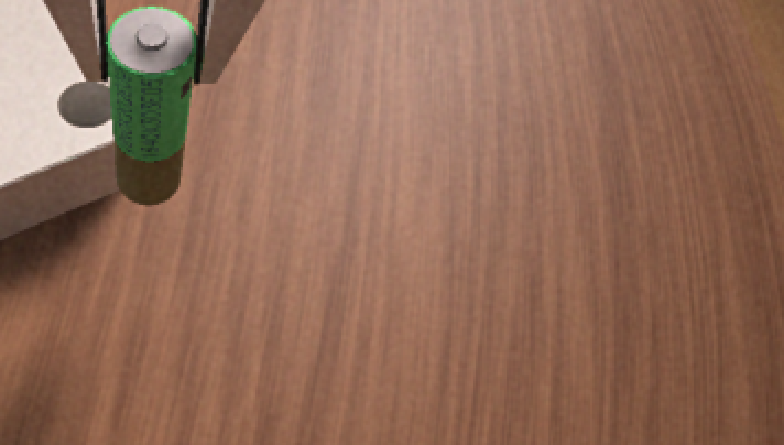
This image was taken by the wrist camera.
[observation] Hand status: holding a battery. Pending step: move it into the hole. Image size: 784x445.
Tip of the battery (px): [148, 176]
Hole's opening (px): [87, 103]
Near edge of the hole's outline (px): [87, 128]
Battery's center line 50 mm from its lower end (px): [151, 39]
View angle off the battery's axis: 26 deg
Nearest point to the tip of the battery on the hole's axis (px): [85, 74]
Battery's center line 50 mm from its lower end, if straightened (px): [160, 18]
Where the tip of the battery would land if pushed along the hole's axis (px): [146, 203]
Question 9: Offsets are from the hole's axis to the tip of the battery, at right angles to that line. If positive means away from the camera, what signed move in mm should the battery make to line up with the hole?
+29.5 mm
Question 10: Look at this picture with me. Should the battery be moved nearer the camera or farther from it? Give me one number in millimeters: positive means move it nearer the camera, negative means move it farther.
-29.5 mm
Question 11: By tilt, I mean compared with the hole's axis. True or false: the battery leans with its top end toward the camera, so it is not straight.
True
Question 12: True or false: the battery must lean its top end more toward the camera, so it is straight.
False
